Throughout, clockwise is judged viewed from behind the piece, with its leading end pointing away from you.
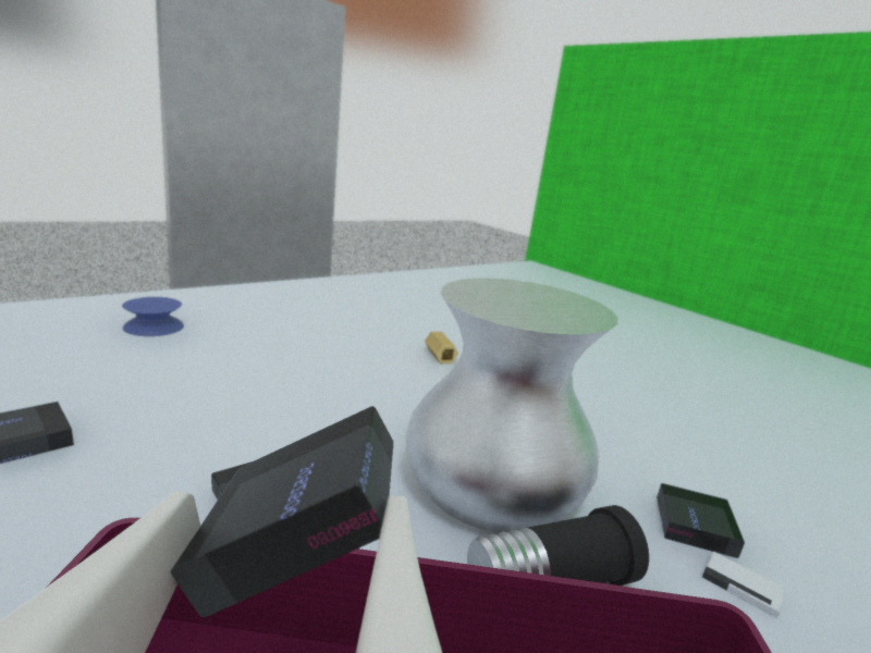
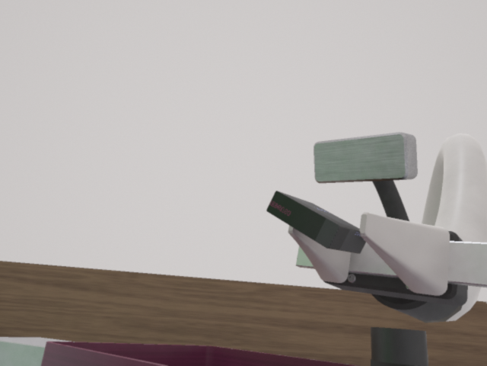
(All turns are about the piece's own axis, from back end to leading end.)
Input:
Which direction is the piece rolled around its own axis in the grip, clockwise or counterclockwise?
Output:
Counterclockwise

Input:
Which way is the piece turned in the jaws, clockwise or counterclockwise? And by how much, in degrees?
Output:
Counterclockwise, 26°
